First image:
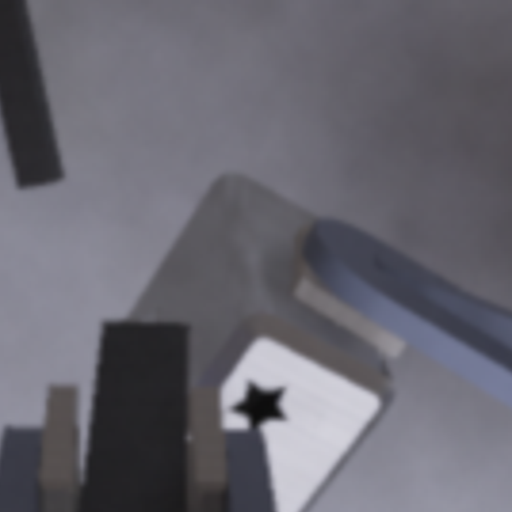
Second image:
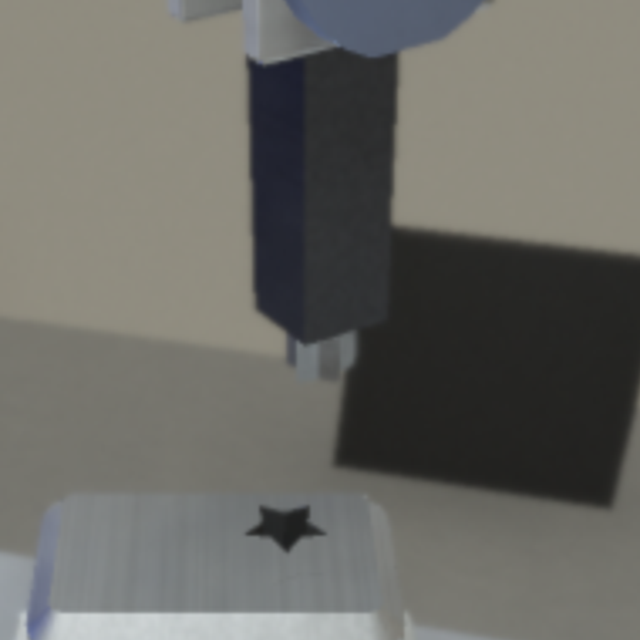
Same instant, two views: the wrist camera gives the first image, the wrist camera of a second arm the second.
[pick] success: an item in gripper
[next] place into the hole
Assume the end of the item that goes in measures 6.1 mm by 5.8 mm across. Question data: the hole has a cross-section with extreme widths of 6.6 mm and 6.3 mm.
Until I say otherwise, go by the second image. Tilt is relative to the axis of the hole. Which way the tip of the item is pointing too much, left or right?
It points too much to the right.
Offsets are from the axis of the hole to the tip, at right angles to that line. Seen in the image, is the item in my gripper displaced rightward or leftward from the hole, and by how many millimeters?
Rightward, 2.1 mm
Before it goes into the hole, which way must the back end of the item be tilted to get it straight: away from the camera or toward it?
The back end must be tilted 2° toward the camera.
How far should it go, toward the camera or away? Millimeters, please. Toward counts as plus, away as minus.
+16.4 mm
